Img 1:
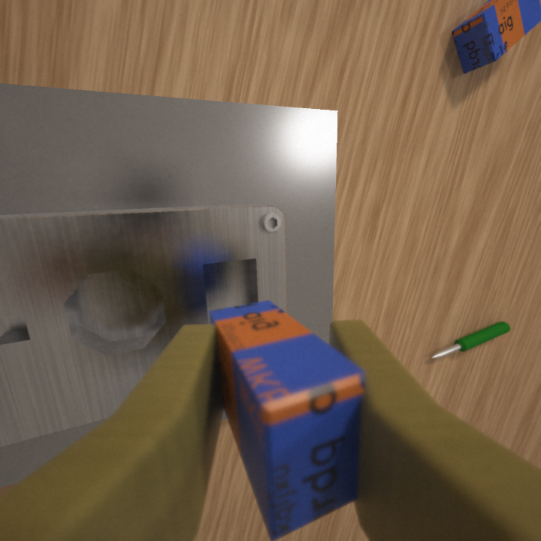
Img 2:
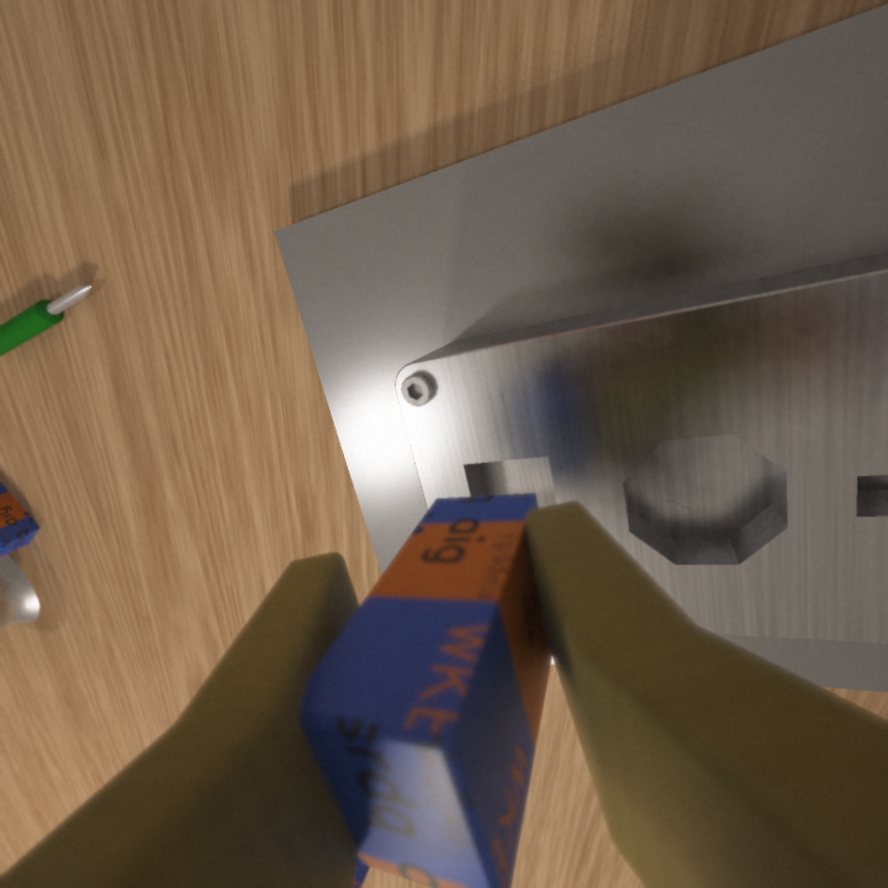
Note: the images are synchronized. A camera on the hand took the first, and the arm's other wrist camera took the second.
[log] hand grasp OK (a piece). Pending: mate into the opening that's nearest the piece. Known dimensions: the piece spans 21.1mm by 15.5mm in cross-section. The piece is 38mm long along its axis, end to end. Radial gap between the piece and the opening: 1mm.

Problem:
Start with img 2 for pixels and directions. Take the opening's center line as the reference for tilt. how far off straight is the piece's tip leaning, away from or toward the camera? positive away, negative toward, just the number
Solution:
-3°
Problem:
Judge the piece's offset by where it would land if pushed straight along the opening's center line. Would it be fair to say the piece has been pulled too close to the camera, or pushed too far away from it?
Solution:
pulled
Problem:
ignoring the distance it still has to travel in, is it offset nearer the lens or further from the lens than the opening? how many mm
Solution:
nearer the lens, 6.2 mm
